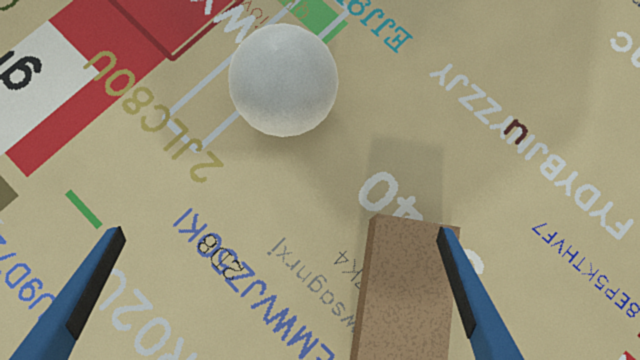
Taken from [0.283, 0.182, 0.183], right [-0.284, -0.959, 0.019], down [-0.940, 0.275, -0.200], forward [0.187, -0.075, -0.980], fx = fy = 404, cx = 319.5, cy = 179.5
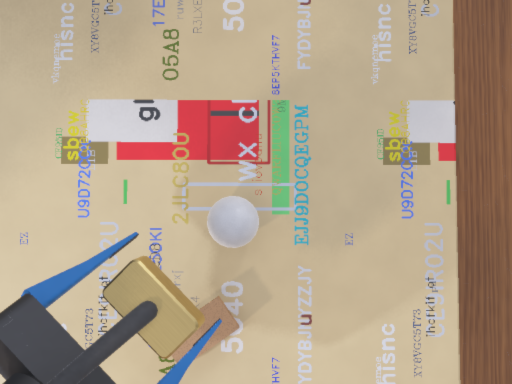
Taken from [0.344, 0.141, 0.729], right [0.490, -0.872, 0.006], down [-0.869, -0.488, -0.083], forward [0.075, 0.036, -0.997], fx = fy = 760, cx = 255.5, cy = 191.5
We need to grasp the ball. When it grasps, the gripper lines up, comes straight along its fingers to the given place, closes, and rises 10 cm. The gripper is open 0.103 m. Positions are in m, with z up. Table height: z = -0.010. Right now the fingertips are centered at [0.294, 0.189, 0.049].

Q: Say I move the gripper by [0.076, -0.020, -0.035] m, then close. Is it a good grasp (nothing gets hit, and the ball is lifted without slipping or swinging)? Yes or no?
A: Yes

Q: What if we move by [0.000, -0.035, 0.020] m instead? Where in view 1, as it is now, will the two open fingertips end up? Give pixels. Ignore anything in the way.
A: [214, 193] and [572, 194]

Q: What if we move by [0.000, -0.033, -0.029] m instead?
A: [237, 215] and [491, 215]

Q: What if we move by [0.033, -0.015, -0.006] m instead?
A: [155, 135] and [439, 136]

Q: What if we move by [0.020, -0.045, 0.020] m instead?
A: [231, 118] and [576, 121]
